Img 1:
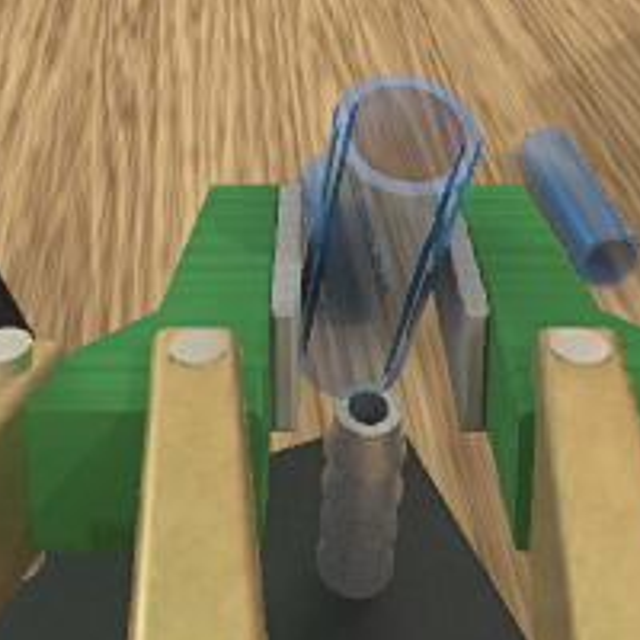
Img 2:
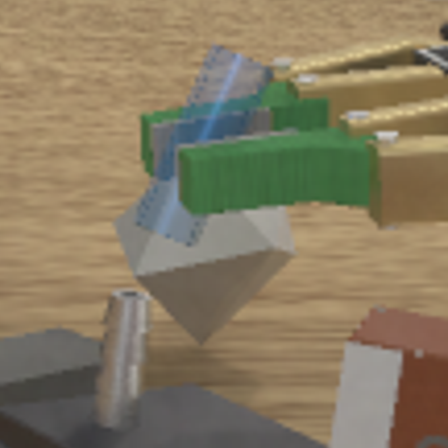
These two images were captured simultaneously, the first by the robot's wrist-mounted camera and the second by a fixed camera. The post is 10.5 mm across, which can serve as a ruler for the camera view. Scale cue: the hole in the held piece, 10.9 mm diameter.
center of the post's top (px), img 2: (131, 295)
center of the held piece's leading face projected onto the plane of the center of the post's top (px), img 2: (154, 300)
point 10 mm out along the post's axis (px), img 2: (137, 249)
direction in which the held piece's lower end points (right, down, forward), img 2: [-0.39, 0.91, 0.11]
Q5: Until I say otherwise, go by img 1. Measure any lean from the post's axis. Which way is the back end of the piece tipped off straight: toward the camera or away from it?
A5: The back end is tipped toward the camera.
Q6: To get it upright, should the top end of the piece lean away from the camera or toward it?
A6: away
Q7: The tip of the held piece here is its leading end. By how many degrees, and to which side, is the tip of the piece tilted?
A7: 6° to the left
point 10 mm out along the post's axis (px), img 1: (373, 346)
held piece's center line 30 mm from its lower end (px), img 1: (389, 194)
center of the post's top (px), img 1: (368, 407)
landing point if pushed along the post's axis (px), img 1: (342, 433)
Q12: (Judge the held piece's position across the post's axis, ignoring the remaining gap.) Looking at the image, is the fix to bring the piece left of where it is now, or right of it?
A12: The fix is to bring it right.
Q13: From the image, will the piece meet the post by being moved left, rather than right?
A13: No
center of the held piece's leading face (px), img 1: (348, 343)
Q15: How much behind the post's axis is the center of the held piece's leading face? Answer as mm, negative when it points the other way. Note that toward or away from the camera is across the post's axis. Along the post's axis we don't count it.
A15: -4.3
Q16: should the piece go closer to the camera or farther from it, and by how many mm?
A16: farther from the camera, 4.3 mm
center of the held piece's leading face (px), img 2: (163, 234)
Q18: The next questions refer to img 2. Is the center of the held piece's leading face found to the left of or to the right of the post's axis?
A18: right
